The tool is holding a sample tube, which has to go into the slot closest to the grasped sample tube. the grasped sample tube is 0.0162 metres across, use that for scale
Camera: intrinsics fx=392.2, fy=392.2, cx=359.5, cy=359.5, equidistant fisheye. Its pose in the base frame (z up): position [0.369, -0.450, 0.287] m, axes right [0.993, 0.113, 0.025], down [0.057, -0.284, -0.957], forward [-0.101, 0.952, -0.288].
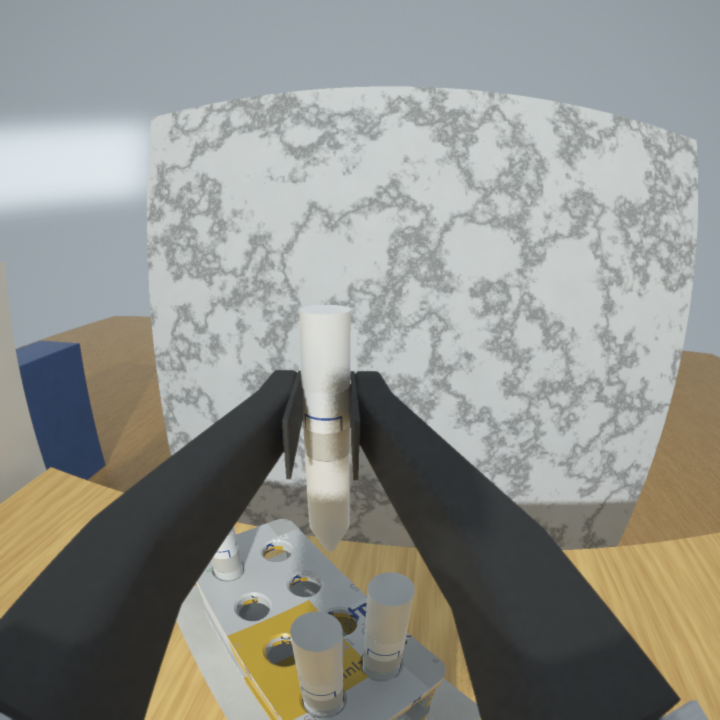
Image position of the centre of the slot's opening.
[339, 621]
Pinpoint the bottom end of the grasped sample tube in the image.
[330, 548]
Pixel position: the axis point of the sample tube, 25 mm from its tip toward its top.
[328, 504]
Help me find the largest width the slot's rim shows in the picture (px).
36
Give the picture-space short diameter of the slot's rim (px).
27
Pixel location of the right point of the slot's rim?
[357, 621]
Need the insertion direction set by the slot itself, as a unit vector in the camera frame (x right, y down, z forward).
[-0.03, 0.96, 0.29]
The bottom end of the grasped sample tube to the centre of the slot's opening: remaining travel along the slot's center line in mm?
43.4 mm
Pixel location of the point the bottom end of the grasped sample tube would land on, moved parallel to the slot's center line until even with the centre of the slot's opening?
[332, 607]
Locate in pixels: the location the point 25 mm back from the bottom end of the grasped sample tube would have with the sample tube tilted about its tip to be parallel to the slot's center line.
[329, 503]
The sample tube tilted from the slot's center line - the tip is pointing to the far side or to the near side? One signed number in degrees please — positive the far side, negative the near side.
+2
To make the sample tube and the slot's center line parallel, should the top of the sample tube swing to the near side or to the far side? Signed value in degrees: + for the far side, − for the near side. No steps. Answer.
+2
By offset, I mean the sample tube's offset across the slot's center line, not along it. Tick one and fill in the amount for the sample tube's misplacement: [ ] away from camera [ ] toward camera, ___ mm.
Away from camera, 9.0 mm
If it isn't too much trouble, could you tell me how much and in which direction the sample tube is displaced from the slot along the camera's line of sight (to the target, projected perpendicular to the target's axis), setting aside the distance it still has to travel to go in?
9.0 mm away from the camera
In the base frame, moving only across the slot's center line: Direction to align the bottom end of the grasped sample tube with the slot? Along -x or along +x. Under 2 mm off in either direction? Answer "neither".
+x
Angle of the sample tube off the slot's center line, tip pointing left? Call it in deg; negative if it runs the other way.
-1
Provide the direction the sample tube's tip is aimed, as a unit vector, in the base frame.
[0.00, 0.03, -1.00]
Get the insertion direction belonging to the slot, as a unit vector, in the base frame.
[0.00, 0.00, -1.00]
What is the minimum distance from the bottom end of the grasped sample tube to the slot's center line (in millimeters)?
9.7
